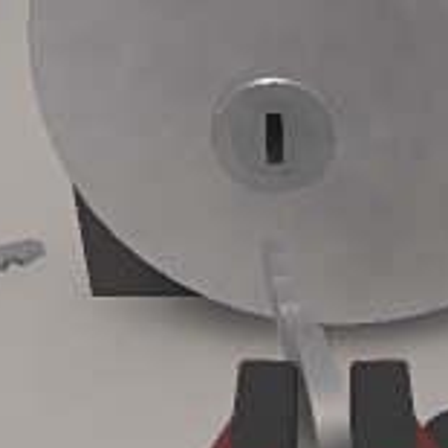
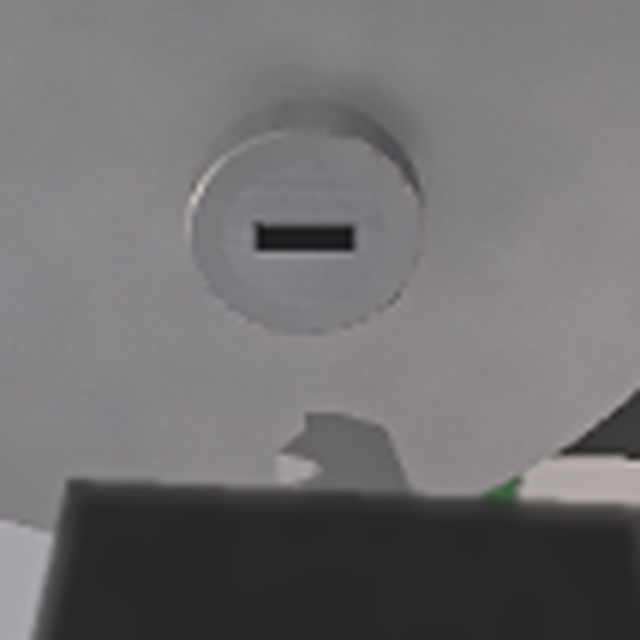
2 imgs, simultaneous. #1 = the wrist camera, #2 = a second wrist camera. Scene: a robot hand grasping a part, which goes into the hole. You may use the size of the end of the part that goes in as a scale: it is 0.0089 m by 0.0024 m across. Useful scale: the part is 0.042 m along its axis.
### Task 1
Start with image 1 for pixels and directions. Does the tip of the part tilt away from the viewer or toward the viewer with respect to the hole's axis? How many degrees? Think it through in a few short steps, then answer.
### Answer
If it were straight, the part would be seen about 35° from end-on
It's seen about 43° from end-on
Its tail end leans 43 - 35 = 8° away from the viewer, so its tip points toward the viewer
=> 8° toward
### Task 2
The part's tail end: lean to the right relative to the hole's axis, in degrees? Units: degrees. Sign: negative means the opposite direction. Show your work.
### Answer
Tip at (270, 245)
30 mm back along its center line: (315, 418)
If it were straight, that would be at (268, 398)
The difference has a component of 47.4 px to the right
At about 8.89 px/mm, that's 47.4 / 8.89 = 5.3 mm
Its tail end leans asin(5.3 / 30) = 10° that way, so its tip points to the left
=> 10
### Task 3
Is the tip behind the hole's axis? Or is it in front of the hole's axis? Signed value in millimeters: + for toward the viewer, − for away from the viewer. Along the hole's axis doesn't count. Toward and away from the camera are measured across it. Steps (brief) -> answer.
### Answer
Image 1: tip at (270, 245), hole at (274, 139)
Image 2: tip at (321, 427), hole at (304, 237)
Let g be the gap along the axis, d the offset away from image 1's camera, and s the offset to the right in image 1
s ≈ -0.4 mm
In image 1 it looks 14.8 mm out along the axis: 0.46 g + 0.89 d = 14.8
In image 2 it looks 1.5 mm across the axis (right is positive): 1.0 d + 0.05 s = 1.5
Solving: g = 29.2 mm, d = 1.5 mm
=> -1.5
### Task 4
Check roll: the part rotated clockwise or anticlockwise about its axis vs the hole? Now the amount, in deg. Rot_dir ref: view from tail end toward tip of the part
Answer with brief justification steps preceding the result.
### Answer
Across its tip, its midline runs from (261, 246) to (278, 244)
Matched to the hole, that would run from (261, 246) to (278, 244)
So it's rolled about 0°
=> 0°
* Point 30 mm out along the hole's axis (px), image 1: (273, 239)
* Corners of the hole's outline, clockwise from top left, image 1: (265, 114), (282, 113), (283, 163), (266, 163)
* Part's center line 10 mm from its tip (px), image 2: (341, 486)
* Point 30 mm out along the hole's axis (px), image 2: (302, 427)
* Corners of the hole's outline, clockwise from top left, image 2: (253, 222), (357, 224), (355, 251), (253, 249)
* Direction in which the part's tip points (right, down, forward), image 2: [-0.15, -0.47, 0.87]
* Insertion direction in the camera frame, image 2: [-0.01, -0.61, 0.79]
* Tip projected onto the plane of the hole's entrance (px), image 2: (321, 241)
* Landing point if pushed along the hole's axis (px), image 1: (272, 147)
